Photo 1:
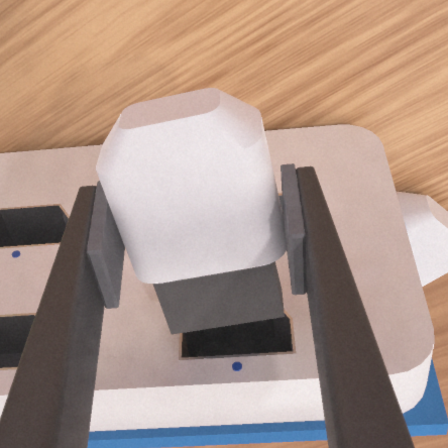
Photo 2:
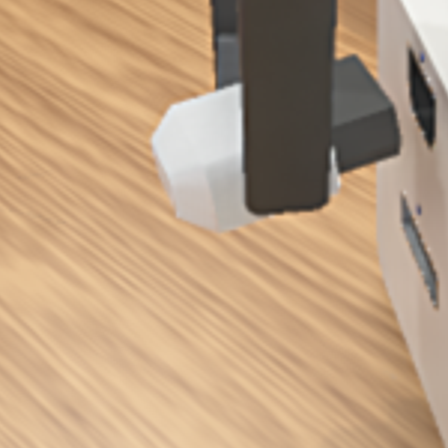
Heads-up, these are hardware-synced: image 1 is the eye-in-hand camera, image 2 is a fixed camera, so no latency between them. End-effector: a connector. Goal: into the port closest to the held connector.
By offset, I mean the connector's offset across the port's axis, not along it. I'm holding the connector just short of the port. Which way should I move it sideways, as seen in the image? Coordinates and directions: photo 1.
Right.
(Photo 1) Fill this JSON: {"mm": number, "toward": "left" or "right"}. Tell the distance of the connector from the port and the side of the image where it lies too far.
{"mm": 1.0, "toward": "left"}
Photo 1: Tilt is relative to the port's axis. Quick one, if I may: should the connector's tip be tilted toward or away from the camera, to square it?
Away
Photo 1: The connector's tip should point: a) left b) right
a
